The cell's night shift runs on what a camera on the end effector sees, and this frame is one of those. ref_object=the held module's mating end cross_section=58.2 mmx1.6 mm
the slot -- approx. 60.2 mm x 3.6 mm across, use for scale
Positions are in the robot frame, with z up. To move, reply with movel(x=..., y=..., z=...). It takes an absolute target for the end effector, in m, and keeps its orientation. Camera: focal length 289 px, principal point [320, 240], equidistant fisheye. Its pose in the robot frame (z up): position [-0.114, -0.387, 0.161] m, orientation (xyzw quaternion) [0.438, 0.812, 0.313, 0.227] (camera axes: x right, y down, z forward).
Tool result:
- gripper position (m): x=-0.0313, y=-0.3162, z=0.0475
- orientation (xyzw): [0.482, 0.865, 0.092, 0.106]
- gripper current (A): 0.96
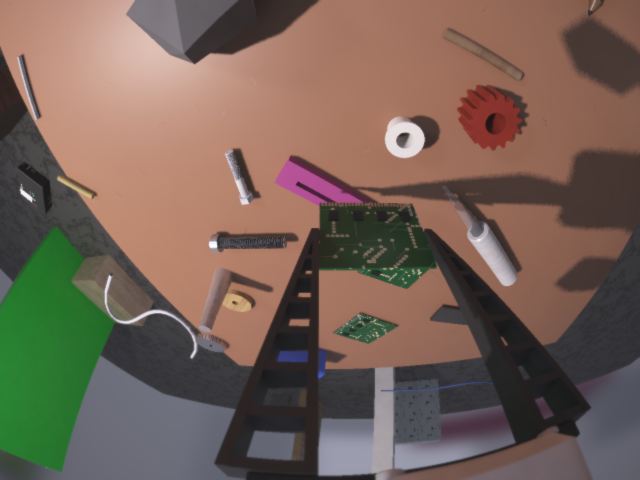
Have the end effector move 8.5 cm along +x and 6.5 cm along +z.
movel(x=0.0537, y=-0.3162, z=0.1125)
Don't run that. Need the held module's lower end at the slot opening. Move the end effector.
movel(x=-0.0107, y=-0.3266, z=0.0344)
